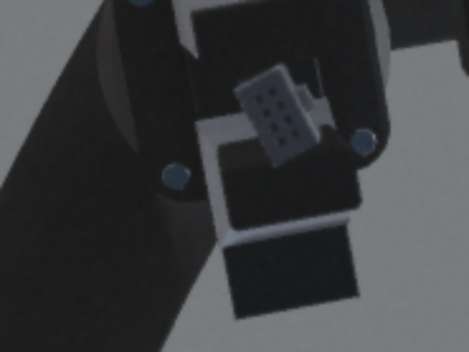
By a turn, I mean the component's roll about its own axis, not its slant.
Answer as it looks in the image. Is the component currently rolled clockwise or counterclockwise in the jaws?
Counterclockwise
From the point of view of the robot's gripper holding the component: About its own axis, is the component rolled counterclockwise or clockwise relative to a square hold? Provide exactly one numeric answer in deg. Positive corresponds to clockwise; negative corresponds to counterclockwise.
18
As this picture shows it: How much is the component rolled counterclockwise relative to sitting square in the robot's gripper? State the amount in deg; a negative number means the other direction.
18
